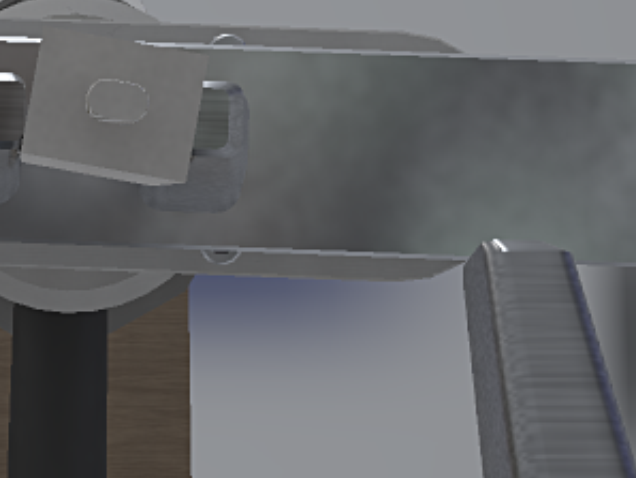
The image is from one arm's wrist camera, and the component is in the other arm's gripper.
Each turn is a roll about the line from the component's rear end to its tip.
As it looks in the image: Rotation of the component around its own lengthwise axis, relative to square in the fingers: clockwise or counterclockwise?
clockwise
